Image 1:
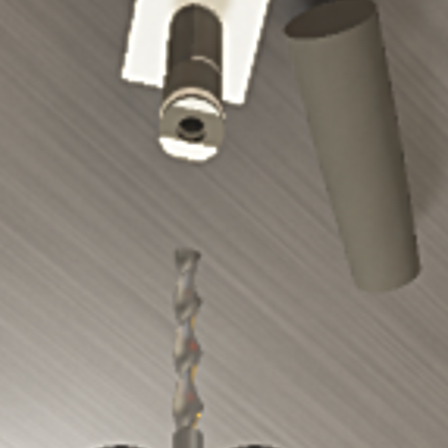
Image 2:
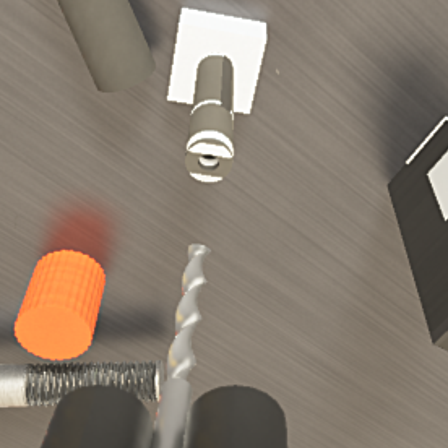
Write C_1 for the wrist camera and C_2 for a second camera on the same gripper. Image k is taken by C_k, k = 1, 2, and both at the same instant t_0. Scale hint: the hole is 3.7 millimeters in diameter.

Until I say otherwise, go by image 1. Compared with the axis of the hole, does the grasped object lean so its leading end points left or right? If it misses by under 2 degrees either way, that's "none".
none
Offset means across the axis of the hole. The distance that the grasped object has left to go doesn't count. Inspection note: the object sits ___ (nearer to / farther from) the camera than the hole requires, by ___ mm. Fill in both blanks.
Farther from, 3 mm
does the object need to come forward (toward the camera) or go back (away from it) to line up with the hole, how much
forward, 3 mm
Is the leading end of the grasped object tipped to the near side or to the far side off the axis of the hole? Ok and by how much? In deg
10.7 degrees to the near side
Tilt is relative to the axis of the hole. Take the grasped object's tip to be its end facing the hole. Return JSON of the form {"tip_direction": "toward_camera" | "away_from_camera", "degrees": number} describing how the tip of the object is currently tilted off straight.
{"tip_direction": "toward_camera", "degrees": 10.7}
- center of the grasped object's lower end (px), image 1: (187, 253)
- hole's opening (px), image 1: (191, 130)
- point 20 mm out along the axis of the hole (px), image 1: (188, 201)
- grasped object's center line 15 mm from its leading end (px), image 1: (187, 344)
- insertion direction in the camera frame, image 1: [0.02, -0.62, 0.78]
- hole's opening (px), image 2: (208, 162)
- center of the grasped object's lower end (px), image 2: (199, 249)
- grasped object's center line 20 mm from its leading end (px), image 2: (185, 337)
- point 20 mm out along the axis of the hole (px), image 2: (203, 236)
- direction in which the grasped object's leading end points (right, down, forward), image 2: [0.02, -0.38, 0.92]
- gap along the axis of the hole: 27 mm
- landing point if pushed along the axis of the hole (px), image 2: (207, 146)
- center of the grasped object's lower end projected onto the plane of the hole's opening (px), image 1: (191, 154)
